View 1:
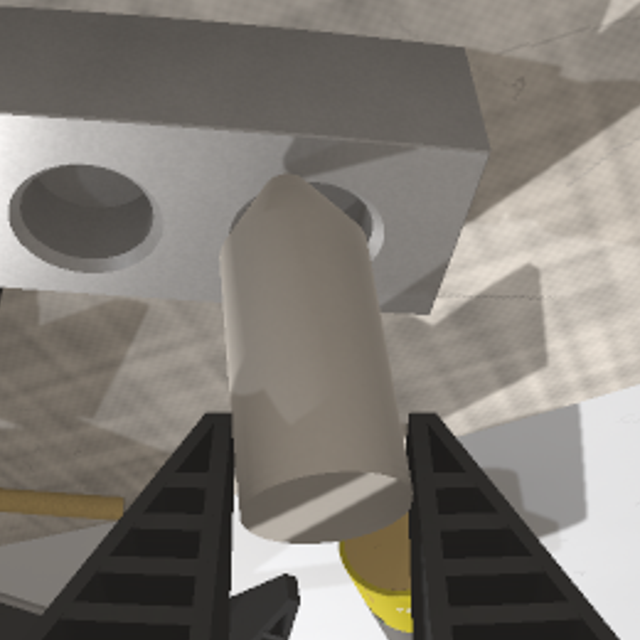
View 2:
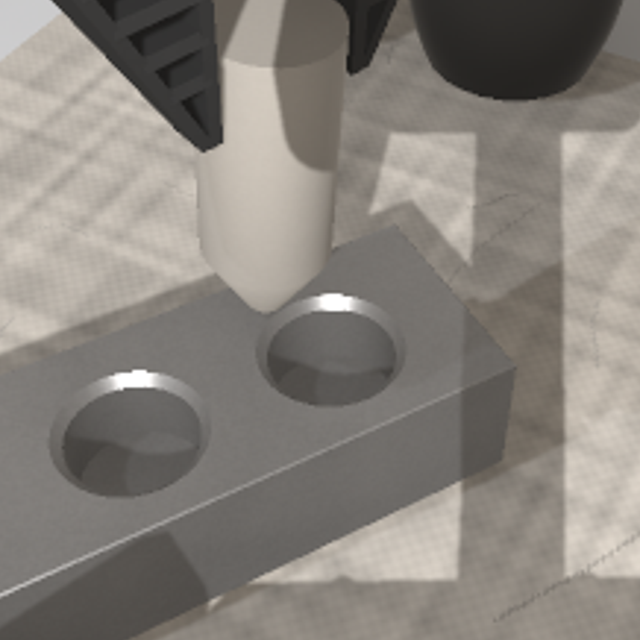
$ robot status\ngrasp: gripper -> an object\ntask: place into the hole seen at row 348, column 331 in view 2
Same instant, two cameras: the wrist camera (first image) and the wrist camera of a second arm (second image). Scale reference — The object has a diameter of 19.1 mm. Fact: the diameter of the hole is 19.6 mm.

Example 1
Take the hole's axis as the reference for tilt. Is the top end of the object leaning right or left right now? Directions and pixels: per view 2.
Right
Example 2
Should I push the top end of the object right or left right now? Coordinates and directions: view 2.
Left
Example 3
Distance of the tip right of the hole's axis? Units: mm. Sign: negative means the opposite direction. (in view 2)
-9.3
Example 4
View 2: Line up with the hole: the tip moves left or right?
right
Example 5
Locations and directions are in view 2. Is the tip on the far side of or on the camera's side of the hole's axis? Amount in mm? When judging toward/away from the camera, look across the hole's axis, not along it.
far side, 9.1 mm
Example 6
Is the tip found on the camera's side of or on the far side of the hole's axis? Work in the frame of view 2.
far side
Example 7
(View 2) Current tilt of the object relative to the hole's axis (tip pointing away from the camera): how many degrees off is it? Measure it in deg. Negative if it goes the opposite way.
1
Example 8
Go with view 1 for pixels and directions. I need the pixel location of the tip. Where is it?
(285, 188)
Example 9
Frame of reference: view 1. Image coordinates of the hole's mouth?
(306, 237)
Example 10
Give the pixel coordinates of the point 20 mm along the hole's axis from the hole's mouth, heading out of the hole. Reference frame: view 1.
(313, 347)
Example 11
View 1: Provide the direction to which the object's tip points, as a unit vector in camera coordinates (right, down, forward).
[-0.12, -0.77, 0.63]
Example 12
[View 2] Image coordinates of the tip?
(265, 298)
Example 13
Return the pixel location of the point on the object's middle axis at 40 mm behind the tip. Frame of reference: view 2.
(268, 70)
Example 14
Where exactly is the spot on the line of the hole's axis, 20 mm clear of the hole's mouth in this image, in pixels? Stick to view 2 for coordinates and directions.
(326, 249)
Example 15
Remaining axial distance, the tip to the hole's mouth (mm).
2.6 mm
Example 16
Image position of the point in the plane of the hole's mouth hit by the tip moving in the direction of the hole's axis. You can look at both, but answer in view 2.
(266, 310)
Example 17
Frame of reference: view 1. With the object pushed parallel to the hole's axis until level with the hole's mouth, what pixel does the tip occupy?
(285, 175)
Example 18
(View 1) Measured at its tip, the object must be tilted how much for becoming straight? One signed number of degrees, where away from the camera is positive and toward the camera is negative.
+4°
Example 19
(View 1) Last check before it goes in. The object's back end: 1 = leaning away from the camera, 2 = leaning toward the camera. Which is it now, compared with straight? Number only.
1
